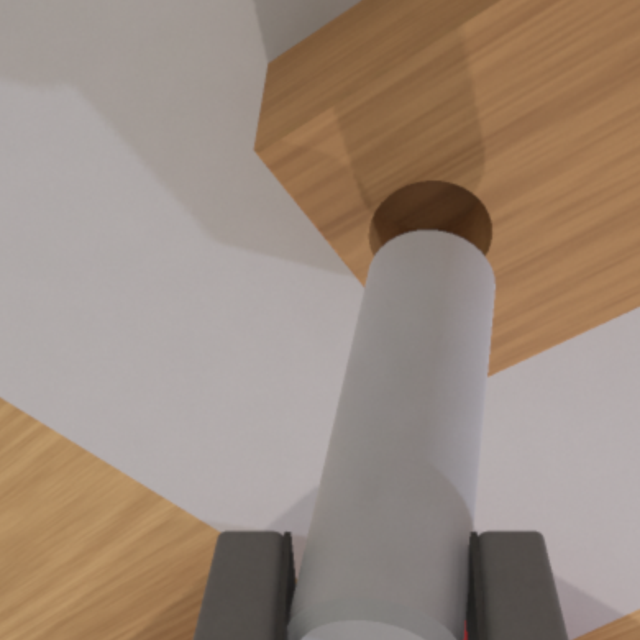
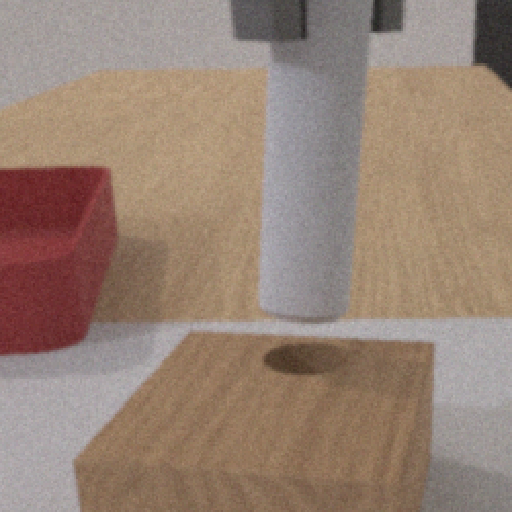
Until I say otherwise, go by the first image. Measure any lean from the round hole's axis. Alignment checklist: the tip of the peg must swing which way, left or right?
left

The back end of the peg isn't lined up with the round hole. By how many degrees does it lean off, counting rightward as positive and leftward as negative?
-8°

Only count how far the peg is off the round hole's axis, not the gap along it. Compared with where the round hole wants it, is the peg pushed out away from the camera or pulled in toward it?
Pushed out
